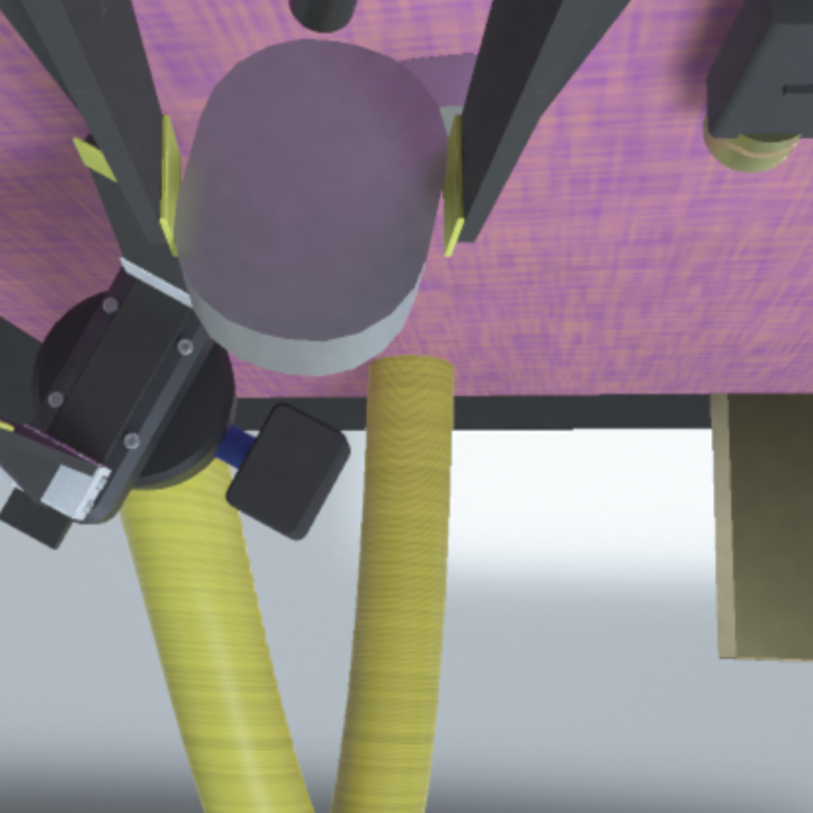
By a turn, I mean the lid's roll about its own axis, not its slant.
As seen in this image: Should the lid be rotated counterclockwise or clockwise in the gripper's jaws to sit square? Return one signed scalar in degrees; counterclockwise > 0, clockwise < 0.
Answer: 13.0
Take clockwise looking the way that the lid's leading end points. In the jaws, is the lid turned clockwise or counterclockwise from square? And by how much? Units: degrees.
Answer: 13.0° clockwise
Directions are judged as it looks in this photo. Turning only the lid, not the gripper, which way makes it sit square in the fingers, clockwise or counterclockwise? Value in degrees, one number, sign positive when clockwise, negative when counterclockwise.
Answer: -13.0
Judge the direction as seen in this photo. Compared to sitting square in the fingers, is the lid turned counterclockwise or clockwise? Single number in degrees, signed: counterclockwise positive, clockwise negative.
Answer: -13.0
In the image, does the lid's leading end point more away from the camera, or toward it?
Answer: away
